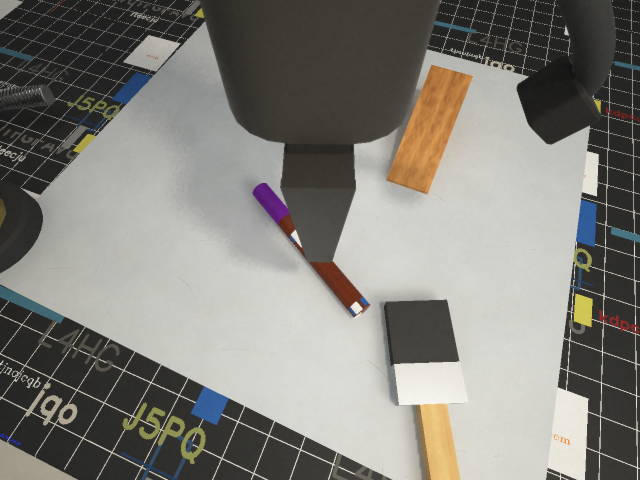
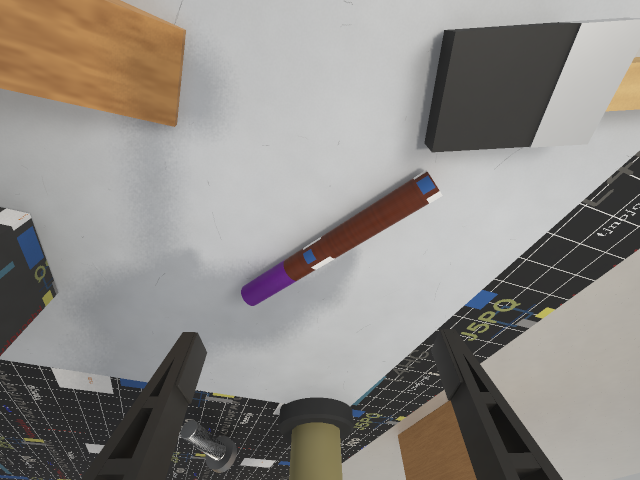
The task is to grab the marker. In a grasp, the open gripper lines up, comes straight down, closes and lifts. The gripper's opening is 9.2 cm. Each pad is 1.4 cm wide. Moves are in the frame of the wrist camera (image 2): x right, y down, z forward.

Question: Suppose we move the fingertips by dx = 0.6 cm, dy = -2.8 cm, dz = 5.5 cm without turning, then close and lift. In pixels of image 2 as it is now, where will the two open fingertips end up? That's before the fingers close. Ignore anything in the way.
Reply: (251, 261) and (407, 259)

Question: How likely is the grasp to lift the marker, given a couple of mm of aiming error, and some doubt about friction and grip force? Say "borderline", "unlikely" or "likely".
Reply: unlikely

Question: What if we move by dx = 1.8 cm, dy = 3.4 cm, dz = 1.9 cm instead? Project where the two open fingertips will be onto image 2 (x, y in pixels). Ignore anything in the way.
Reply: (258, 400) and (456, 397)

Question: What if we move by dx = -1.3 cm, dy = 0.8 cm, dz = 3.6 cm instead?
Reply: (206, 333) and (382, 330)
